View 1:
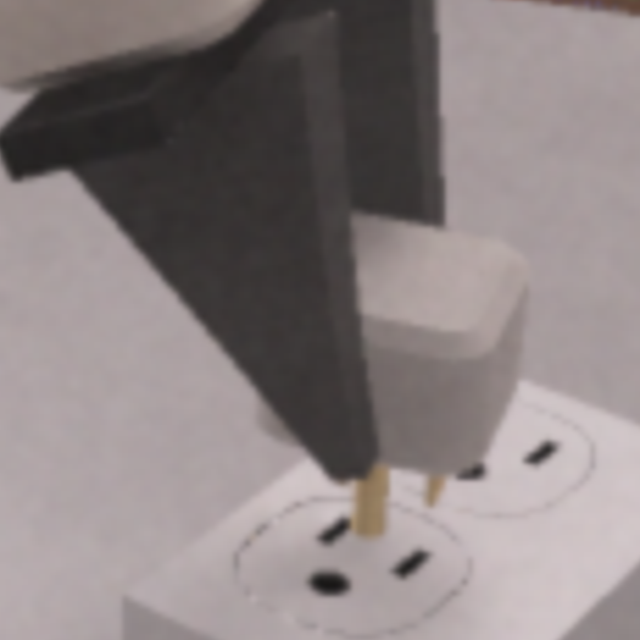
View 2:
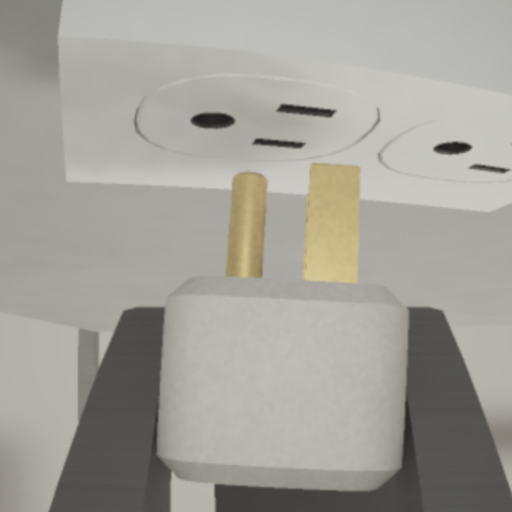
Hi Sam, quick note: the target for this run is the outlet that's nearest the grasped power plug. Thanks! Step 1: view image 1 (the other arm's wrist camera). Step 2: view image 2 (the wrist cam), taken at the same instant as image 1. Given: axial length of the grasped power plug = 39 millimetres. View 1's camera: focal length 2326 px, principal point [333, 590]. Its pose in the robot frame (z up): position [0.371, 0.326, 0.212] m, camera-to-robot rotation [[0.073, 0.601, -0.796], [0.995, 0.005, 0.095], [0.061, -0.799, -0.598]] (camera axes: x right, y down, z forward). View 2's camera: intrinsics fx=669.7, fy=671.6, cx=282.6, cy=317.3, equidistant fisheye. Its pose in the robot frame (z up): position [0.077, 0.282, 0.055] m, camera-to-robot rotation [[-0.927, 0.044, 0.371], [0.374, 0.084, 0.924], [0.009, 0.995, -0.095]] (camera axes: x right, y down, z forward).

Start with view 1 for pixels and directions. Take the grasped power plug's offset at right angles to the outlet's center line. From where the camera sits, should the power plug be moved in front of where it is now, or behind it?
in front
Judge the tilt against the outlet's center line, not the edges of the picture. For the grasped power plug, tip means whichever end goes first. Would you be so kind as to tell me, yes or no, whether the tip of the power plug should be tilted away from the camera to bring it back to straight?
No
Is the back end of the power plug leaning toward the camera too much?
Yes
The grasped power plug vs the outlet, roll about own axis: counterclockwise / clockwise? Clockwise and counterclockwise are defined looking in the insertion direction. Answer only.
Counterclockwise
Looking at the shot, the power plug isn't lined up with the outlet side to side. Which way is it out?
Right
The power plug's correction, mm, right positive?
-3.2 mm
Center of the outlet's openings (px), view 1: [353, 563]
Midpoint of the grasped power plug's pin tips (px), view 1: [381, 506]
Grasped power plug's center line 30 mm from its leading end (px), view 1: [391, 326]
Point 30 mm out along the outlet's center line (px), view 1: [368, 381]
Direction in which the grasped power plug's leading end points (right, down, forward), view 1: [-0.03, 0.77, 0.64]
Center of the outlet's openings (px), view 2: [255, 124]
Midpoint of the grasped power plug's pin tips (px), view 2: [293, 178]
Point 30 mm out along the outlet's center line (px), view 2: [256, 348]
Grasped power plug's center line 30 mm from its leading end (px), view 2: [282, 403]
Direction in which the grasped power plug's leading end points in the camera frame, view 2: [0.05, -0.99, 0.10]
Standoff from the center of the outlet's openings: 7.1 mm
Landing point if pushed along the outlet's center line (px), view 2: [293, 129]
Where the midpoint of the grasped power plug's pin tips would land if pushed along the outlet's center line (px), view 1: [377, 547]
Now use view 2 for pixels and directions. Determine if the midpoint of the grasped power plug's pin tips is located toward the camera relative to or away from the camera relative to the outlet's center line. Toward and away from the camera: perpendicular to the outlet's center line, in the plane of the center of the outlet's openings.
Away
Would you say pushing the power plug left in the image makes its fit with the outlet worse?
No
